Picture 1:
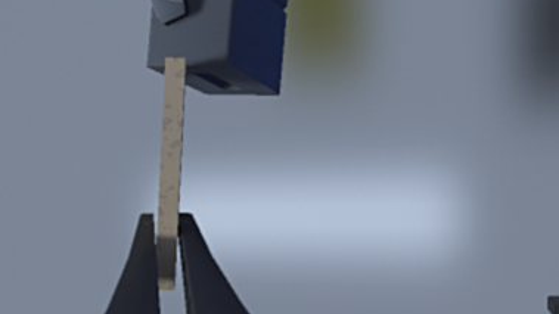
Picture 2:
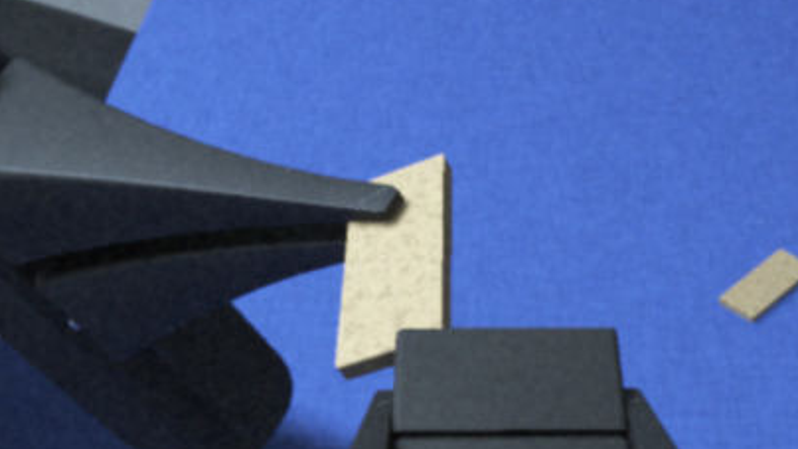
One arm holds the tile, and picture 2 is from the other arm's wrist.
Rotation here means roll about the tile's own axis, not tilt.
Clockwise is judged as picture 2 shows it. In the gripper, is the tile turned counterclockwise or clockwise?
Clockwise
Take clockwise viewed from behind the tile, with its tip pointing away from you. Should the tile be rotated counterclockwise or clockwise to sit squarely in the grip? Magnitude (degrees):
Clockwise, 4 degrees
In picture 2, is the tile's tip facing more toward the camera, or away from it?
Toward
